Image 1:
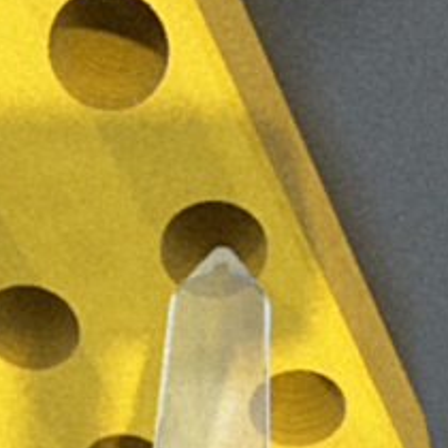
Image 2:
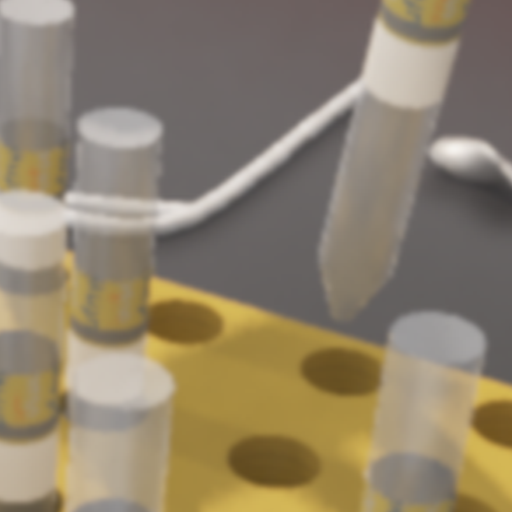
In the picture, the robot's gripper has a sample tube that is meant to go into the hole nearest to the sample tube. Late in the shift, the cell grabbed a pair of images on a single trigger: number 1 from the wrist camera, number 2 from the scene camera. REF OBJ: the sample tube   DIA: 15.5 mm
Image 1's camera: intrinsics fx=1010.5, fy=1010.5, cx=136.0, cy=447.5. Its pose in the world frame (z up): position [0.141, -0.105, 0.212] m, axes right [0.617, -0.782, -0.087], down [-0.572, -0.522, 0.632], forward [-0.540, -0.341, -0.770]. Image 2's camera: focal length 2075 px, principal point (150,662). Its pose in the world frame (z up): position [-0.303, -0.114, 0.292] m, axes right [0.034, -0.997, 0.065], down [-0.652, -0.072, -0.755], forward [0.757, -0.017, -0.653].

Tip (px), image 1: (222,256)
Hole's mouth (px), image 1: (213,250)
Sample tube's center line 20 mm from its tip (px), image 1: (217,337)
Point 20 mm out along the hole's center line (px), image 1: (210,311)
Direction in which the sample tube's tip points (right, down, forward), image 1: [0.09, -0.74, 0.67]
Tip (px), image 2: (341,315)
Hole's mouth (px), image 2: (344,371)
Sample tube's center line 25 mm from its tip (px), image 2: (367,218)
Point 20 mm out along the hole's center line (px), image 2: (356,289)
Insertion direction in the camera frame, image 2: [-0.07, 0.75, 0.65]
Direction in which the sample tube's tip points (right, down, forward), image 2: [-0.14, 0.66, 0.73]
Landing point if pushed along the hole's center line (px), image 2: (335,359)
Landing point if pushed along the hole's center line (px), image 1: (223,226)
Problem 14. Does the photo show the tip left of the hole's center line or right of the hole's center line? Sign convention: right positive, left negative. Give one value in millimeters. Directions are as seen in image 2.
-2
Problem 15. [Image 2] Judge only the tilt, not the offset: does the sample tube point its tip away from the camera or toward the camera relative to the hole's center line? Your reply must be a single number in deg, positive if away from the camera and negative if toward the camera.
6
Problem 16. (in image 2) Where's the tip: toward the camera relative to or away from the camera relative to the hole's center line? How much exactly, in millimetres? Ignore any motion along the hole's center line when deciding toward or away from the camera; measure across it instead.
4 mm away
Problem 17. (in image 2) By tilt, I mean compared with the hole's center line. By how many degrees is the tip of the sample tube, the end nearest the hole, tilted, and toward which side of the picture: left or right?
6° to the left
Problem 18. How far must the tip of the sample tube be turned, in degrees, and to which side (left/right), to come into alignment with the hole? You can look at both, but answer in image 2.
6 degrees, right
